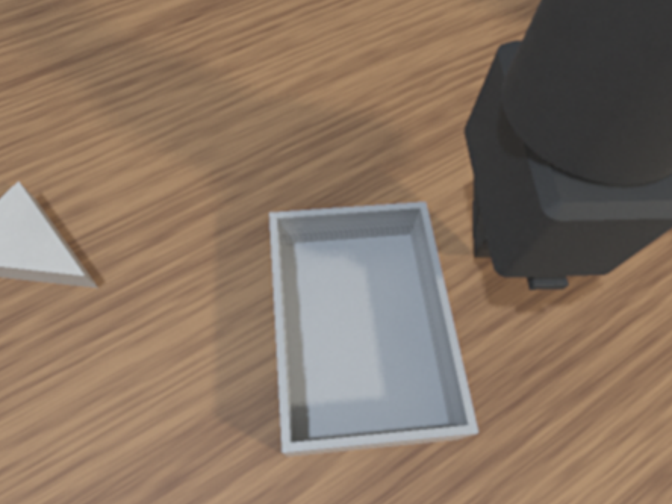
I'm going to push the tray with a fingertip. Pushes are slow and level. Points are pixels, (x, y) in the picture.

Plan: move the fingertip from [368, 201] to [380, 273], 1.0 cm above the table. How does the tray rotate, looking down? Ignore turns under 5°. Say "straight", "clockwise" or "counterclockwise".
clockwise
